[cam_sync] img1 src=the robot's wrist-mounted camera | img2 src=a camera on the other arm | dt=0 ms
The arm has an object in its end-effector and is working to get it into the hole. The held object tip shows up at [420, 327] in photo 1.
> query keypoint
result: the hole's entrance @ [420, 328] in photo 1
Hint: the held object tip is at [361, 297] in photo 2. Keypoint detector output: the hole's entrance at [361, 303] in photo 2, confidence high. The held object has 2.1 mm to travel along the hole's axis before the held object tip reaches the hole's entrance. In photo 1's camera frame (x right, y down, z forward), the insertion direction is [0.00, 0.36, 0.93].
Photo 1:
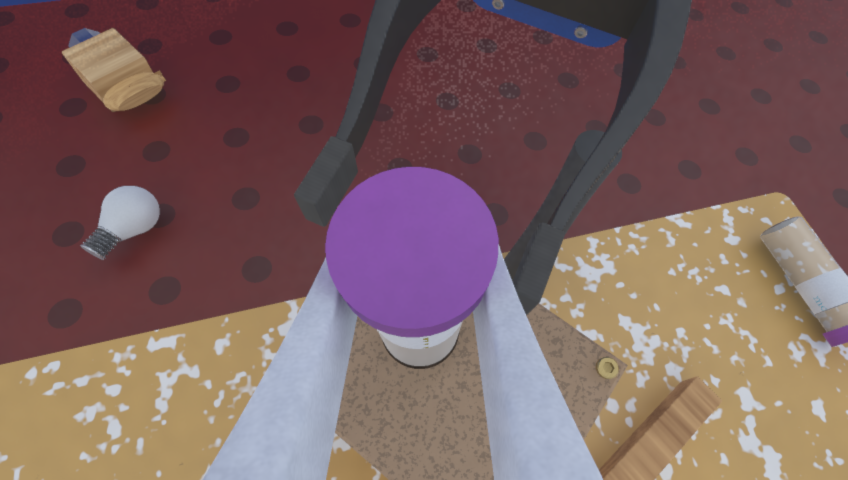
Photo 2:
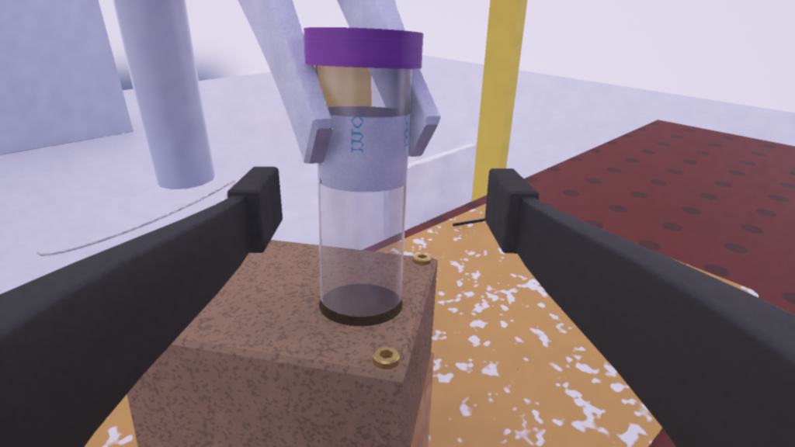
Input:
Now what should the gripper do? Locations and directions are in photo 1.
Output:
It's lined up and straight, so guide it straight in.
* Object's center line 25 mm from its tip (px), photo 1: [418, 309]
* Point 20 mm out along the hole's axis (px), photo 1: [419, 315]
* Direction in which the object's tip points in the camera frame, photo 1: [0.00, 0.36, 0.93]
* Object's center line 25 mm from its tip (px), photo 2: [362, 222]
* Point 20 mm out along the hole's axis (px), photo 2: [361, 244]
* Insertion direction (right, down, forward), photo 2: [-0.04, 0.94, 0.35]
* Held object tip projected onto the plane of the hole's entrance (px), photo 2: [361, 303]
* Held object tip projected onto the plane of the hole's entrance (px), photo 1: [420, 328]
